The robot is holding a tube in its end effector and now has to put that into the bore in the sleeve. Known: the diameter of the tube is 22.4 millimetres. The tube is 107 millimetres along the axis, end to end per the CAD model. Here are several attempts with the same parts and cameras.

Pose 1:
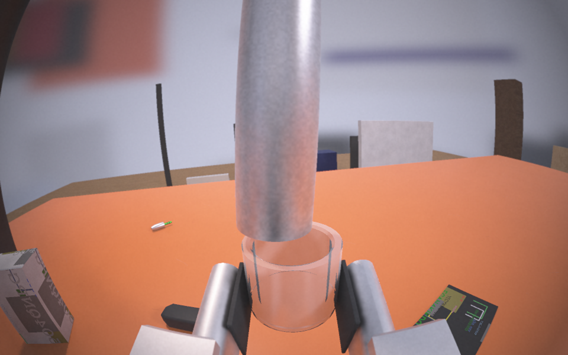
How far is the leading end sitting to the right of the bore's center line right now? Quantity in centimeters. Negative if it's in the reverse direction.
-0.5

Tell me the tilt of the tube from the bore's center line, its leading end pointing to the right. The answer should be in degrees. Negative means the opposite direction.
-4

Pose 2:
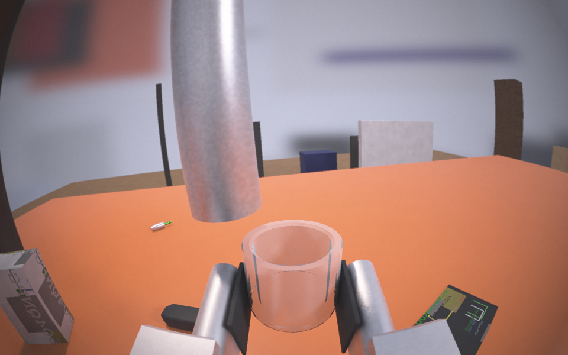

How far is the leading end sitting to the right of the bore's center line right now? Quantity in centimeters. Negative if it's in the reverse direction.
-1.9

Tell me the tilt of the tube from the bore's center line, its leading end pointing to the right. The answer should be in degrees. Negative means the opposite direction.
3

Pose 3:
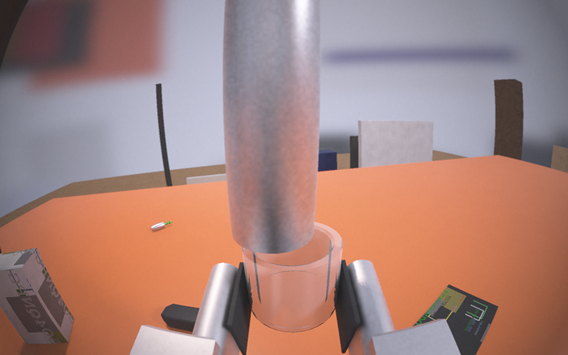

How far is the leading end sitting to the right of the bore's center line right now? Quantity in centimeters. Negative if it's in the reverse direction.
-0.5

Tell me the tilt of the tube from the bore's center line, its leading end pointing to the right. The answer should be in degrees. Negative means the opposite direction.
-2

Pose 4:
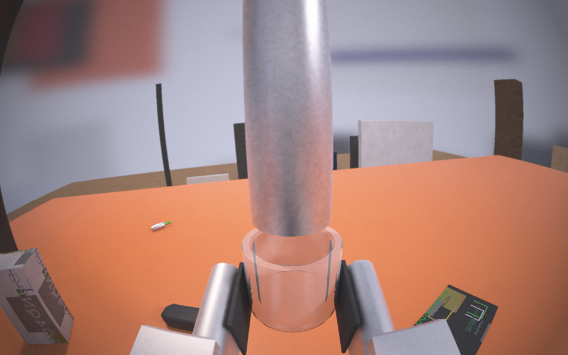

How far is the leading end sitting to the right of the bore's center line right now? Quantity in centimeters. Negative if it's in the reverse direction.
0.0

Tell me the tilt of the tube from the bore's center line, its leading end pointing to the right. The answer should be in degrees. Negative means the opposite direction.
0

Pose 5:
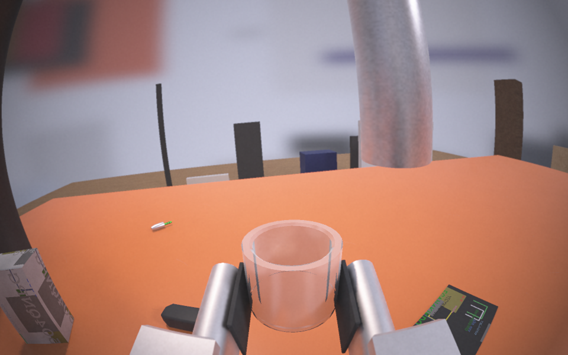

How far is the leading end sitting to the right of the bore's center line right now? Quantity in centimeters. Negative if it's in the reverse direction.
3.0

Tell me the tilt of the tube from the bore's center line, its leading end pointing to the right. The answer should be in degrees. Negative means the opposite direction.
3

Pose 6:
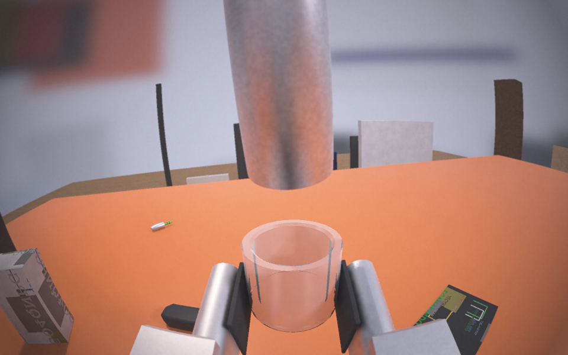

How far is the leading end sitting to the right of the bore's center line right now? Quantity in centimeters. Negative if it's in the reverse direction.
0.0

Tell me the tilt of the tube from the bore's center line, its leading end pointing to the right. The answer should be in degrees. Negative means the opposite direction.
3

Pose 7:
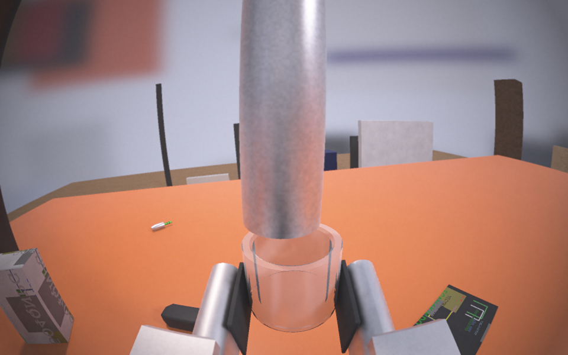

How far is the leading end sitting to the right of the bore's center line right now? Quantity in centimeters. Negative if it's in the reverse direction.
-0.3

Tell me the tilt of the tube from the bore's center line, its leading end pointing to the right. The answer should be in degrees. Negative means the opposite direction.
-2

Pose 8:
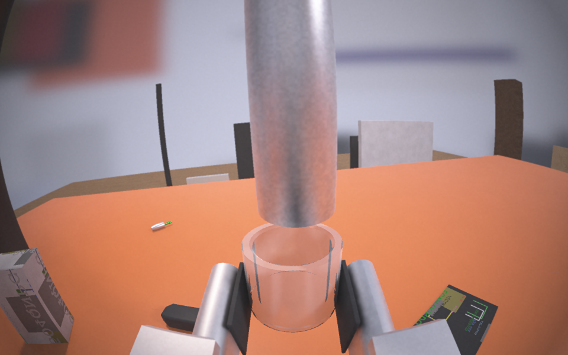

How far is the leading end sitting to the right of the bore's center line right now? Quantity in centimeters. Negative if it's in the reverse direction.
0.2

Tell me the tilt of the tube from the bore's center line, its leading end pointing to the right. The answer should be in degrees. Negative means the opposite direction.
1
